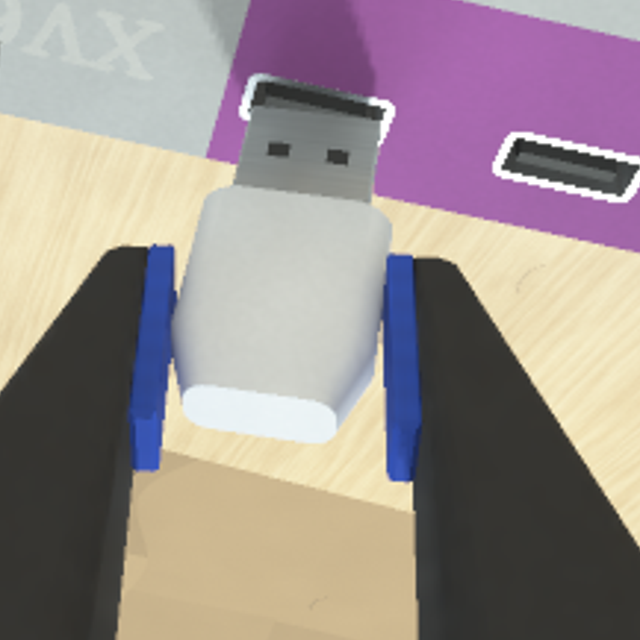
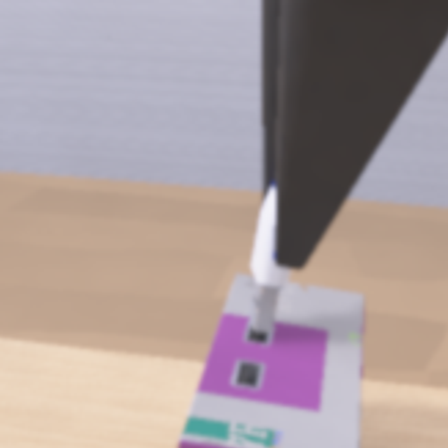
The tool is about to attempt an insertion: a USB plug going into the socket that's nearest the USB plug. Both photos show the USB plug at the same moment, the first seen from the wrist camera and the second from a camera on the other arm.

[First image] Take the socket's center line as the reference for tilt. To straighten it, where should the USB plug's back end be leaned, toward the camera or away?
It should be leaned away from the camera.
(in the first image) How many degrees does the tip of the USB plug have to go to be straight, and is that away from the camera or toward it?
3°, toward the camera
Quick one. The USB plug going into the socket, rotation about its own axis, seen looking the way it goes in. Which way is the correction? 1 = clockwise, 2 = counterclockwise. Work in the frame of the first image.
1
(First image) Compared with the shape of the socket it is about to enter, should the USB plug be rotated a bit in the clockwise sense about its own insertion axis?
Yes
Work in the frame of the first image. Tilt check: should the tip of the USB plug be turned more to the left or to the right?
left
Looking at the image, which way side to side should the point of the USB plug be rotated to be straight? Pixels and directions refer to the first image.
Left
